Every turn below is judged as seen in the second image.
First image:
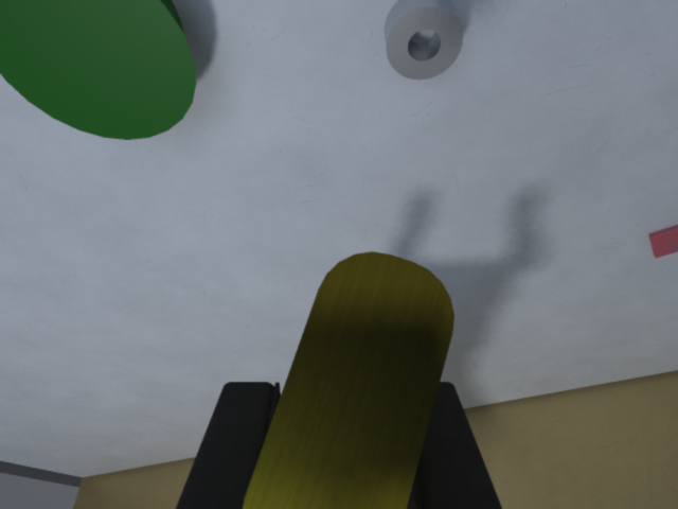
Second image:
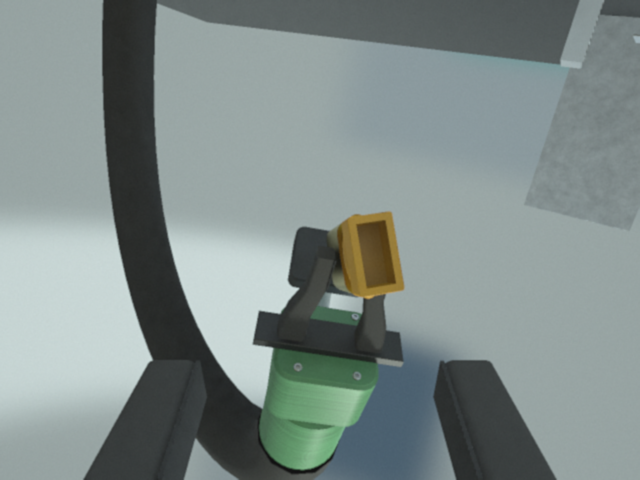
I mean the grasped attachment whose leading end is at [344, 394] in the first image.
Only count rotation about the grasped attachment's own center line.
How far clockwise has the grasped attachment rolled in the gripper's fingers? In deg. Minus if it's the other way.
-19
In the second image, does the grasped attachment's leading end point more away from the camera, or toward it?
Toward
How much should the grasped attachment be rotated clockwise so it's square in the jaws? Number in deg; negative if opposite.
19
